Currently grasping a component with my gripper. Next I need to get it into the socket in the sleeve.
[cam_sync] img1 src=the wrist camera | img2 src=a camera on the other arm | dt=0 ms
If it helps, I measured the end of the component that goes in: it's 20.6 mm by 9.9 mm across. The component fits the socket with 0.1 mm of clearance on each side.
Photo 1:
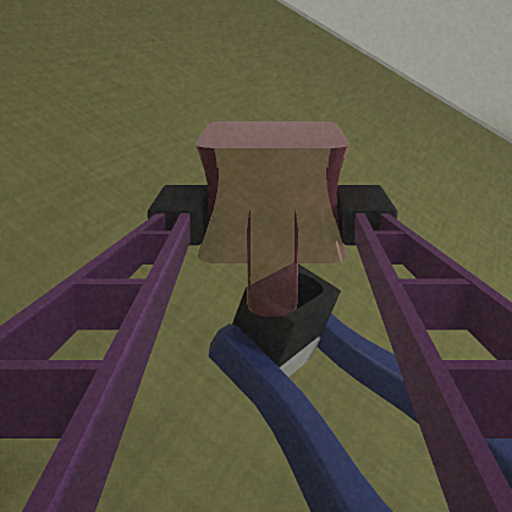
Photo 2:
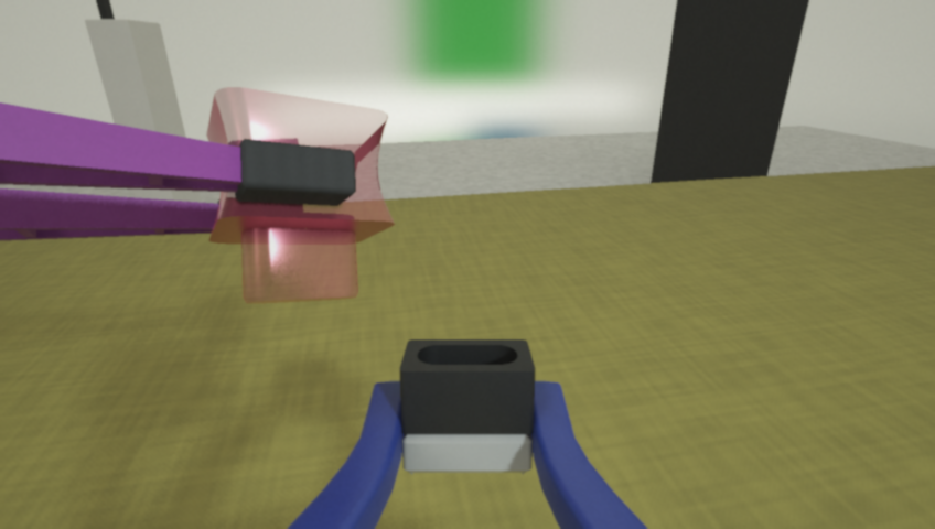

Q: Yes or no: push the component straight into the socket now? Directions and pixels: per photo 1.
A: No. Swing the component's back end 19.9° right and 2.9° toward the camera, pivoting on its tip. Turn it 31.8° clockwise, as seen from its back end. Move the component 4.4 mm right and 31.3 mm away from the camera. Then guide it straight in.
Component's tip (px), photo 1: [272, 294]
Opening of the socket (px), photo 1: [295, 289]
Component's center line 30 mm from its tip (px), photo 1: [272, 151]
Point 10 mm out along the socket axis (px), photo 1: [308, 257]
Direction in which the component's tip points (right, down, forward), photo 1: [0.00, 0.98, 0.20]
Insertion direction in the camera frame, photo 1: [-0.32, 0.90, 0.30]
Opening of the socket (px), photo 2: [467, 354]
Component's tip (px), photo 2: [303, 300]
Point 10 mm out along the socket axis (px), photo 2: [467, 308]
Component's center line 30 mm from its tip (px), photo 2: [297, 146]
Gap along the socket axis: 14.1 mm
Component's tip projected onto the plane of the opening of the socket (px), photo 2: [309, 368]
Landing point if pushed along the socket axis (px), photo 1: [251, 349]
